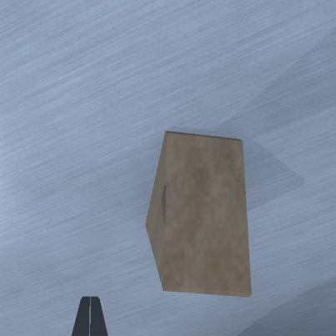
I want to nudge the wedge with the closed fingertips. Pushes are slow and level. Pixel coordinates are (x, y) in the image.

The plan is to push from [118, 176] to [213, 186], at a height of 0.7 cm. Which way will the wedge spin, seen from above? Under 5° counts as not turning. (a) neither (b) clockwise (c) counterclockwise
b
